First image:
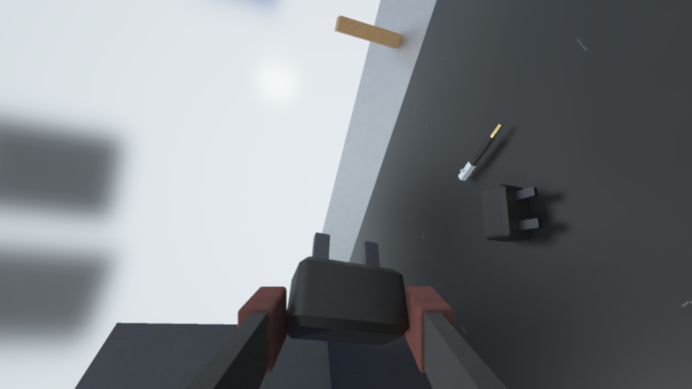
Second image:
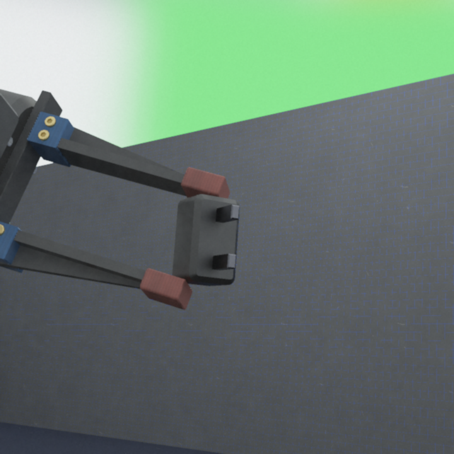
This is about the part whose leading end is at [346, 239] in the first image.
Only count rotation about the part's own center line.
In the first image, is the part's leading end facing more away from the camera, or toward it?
away
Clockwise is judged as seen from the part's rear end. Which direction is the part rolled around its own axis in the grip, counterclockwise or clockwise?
clockwise
